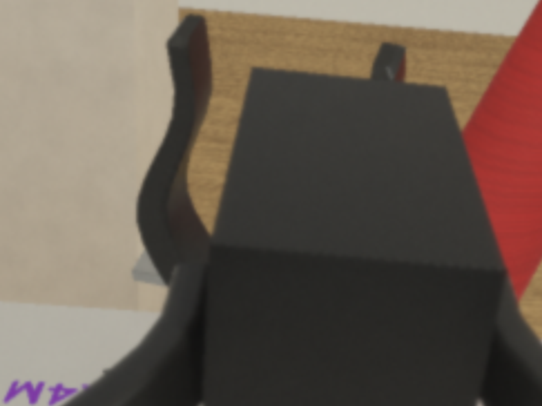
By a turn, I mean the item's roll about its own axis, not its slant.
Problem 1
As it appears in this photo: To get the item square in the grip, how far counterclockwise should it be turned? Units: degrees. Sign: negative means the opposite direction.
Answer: 6
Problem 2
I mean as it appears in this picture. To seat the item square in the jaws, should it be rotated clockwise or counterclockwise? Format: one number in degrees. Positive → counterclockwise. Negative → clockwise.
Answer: 6
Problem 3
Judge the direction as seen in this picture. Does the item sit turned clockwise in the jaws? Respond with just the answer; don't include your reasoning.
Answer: yes
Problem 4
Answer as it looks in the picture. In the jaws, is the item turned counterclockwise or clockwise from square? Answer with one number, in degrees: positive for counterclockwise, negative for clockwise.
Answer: -6
